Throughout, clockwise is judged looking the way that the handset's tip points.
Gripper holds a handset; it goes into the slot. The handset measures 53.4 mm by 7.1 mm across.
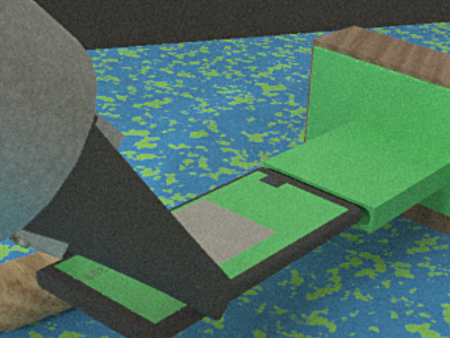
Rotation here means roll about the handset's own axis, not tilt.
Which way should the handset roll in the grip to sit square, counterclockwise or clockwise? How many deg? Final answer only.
Counterclockwise, 9 degrees

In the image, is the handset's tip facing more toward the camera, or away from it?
Away

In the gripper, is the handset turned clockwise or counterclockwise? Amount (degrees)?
Clockwise, 9 degrees
